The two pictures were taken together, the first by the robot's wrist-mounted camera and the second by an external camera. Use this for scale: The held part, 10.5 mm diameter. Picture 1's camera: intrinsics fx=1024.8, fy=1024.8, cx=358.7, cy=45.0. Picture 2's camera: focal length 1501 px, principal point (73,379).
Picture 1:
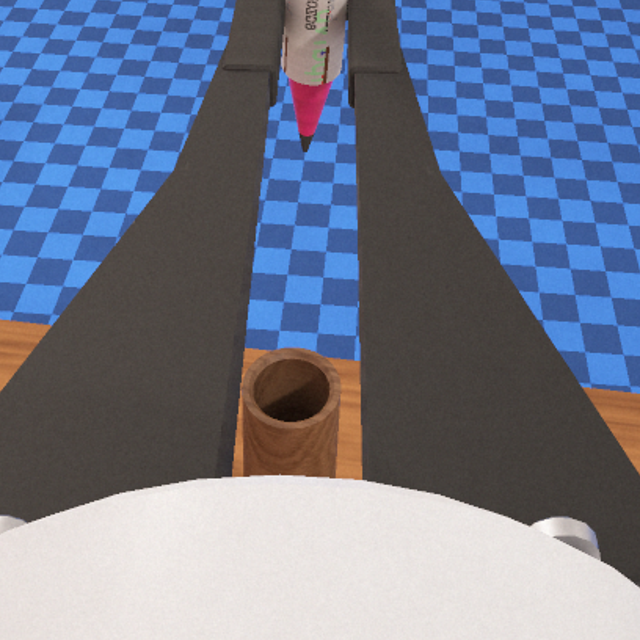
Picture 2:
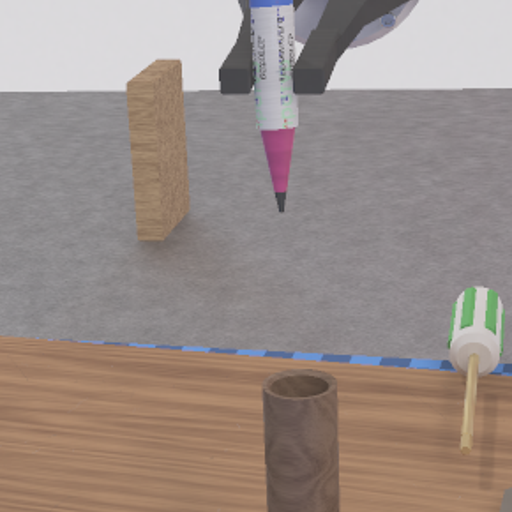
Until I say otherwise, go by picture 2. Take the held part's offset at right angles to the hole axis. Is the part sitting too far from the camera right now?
No
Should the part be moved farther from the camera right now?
Yes
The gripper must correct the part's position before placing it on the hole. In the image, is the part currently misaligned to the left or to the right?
To the left
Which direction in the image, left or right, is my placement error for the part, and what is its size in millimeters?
Left, 3.2 mm
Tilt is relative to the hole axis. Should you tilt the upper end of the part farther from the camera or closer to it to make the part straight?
closer
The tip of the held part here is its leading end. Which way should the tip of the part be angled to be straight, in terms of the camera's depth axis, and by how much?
Away from the camera, 8°
